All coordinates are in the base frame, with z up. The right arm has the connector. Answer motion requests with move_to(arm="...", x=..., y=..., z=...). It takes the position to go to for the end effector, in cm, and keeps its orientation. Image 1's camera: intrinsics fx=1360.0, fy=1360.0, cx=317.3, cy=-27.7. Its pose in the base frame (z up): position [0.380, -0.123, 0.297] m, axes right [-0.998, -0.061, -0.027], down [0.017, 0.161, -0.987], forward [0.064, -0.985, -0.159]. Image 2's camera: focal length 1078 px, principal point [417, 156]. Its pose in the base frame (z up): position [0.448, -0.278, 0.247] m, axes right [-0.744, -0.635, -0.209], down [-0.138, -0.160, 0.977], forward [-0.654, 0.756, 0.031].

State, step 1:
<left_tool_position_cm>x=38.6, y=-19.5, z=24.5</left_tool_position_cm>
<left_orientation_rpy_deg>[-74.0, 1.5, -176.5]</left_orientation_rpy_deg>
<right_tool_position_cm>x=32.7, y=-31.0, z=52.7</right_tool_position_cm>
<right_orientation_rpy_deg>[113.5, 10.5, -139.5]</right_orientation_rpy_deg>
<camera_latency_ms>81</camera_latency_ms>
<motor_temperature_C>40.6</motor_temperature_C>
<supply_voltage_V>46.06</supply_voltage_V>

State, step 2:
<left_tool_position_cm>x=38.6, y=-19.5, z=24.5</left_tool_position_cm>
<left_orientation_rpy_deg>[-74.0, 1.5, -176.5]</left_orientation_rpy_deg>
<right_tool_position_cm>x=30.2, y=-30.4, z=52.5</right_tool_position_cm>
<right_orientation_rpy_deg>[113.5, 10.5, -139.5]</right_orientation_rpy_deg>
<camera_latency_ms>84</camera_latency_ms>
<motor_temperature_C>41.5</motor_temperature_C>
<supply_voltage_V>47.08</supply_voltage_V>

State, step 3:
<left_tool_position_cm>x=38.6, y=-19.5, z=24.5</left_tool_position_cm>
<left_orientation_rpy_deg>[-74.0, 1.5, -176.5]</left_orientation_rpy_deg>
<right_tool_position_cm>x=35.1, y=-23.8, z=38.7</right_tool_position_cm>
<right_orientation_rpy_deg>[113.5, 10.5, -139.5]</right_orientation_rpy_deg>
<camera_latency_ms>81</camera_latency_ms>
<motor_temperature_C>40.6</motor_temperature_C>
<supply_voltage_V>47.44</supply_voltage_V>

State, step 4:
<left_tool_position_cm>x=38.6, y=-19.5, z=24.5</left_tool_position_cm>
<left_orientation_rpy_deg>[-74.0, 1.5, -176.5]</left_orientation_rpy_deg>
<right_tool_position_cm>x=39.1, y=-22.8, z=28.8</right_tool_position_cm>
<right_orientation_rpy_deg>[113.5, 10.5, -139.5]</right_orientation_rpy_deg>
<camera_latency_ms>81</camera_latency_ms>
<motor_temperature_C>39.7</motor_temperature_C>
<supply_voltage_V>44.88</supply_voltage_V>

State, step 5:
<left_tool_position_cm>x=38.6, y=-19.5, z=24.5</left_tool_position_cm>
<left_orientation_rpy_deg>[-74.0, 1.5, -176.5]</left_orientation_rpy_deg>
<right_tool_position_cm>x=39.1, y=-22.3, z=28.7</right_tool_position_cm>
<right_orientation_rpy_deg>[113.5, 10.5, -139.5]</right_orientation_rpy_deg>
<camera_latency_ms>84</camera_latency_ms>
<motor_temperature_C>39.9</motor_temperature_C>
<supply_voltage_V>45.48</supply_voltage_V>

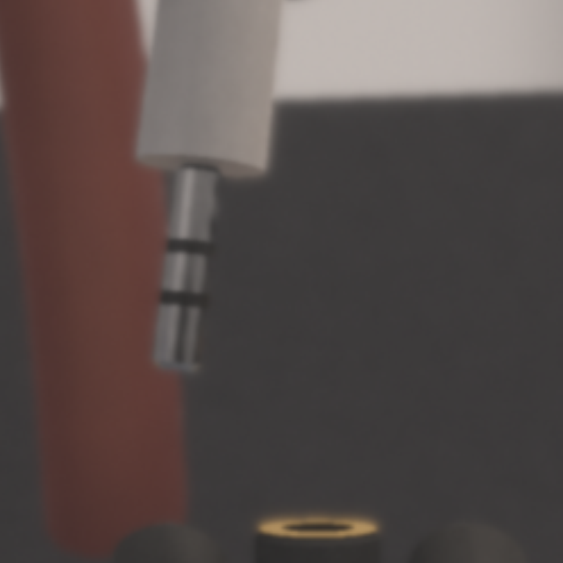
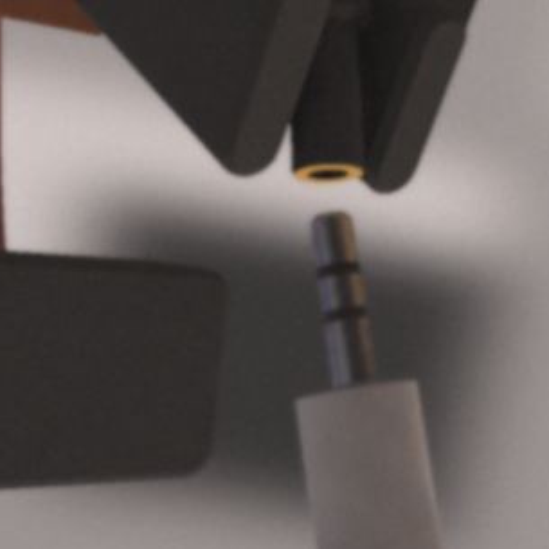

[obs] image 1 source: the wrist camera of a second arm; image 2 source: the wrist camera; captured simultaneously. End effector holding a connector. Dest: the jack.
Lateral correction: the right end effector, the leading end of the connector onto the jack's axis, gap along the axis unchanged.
move_to(arm="right", x=38.0, y=-21.1, z=29.2)
